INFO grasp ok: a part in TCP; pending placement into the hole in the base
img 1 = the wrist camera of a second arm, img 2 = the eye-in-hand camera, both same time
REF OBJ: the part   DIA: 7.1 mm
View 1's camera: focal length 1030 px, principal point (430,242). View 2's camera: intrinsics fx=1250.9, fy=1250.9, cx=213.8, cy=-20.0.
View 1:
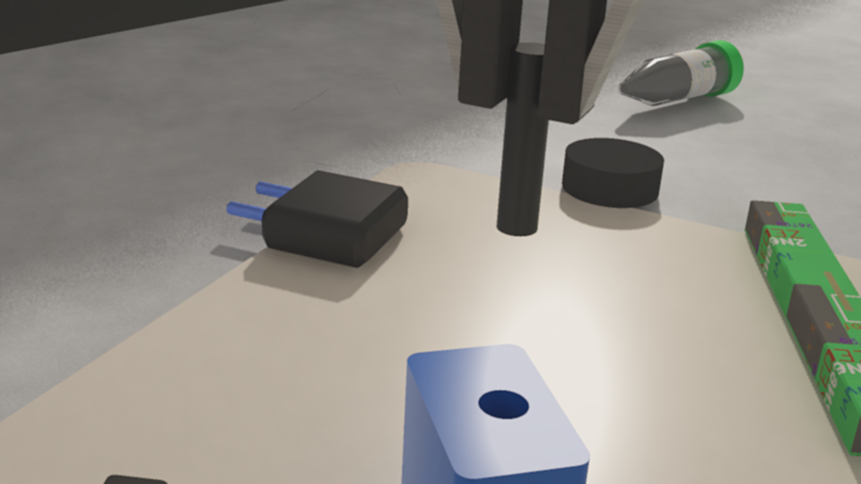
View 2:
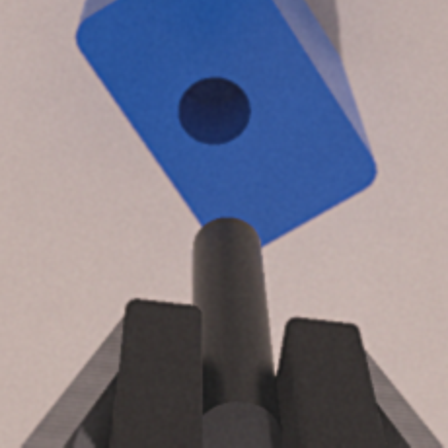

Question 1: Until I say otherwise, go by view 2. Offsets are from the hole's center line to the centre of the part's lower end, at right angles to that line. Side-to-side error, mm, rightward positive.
0.7 mm
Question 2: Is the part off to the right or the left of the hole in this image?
The right
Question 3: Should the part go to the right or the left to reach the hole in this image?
The left
